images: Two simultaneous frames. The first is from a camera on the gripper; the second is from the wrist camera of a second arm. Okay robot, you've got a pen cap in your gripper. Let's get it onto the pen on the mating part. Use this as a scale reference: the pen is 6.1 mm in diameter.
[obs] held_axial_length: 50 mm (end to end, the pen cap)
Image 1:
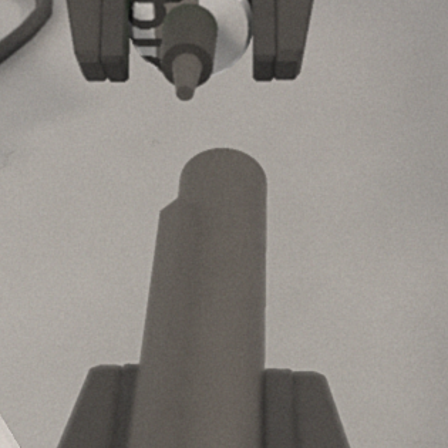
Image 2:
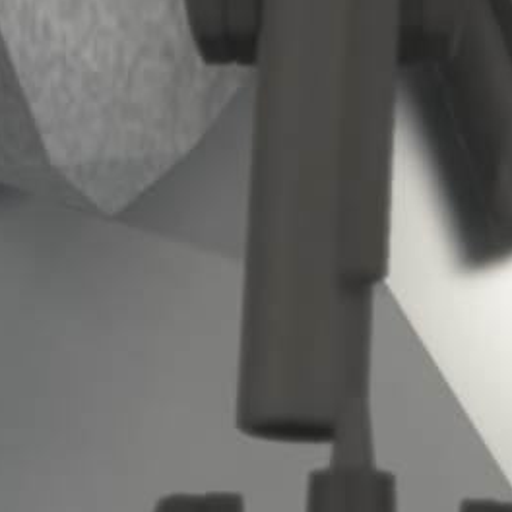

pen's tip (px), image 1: [184, 93]
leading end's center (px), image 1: [223, 182]
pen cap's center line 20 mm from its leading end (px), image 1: [215, 309]
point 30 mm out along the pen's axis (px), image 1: [167, 303]
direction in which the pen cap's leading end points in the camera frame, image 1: [0.05, -0.66, 0.75]
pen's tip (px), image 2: [354, 398]
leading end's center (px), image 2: [301, 432]
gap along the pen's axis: 0.0 cm
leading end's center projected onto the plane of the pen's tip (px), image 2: [301, 436]
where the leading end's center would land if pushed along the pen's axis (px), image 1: [223, 181]

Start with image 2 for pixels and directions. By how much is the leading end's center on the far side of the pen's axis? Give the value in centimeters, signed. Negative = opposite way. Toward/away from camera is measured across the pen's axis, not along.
1.1

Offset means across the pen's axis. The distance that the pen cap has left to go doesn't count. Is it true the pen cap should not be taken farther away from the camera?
Yes

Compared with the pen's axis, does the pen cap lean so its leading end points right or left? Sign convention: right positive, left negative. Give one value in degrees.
-0.9

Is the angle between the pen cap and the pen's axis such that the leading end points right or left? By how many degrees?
0.9° left

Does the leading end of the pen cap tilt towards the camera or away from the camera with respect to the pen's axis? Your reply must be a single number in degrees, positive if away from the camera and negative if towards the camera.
2.4

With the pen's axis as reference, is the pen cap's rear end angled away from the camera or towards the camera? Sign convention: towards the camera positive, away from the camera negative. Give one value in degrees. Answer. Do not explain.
2.4
